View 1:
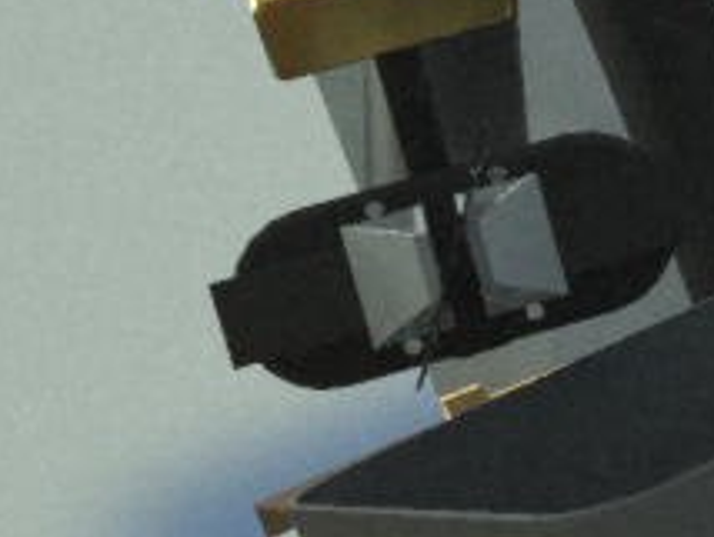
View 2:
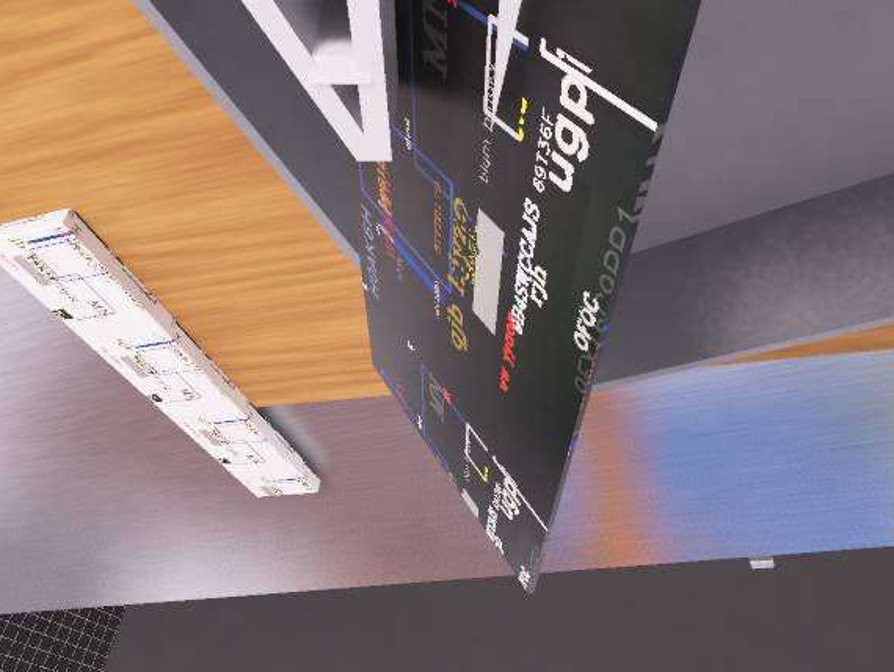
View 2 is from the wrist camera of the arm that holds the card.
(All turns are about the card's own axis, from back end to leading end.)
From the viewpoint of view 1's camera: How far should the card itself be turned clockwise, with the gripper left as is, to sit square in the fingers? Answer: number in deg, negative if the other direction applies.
-30.4
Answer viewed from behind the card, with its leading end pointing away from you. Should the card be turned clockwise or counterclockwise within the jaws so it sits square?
Clockwise
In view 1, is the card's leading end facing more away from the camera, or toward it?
Toward
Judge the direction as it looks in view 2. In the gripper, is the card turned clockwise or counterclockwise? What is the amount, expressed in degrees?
30.4° counterclockwise
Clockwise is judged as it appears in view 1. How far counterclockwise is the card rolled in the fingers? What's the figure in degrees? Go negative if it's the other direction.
-30.4
